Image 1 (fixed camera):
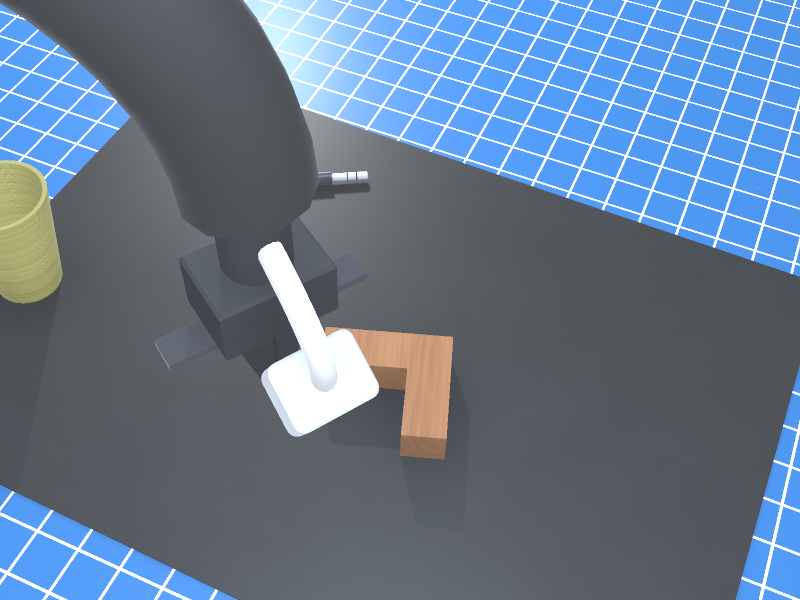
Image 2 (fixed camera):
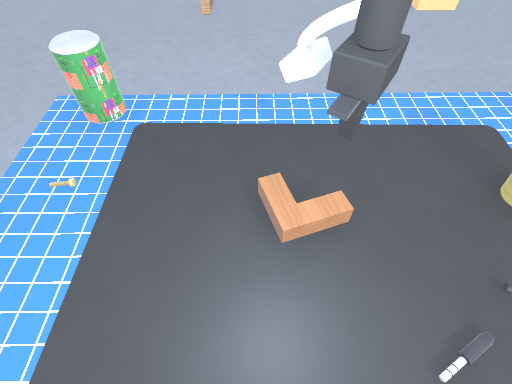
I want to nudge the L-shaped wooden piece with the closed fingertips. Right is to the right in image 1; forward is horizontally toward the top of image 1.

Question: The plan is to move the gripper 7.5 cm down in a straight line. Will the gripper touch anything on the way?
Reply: Yes.
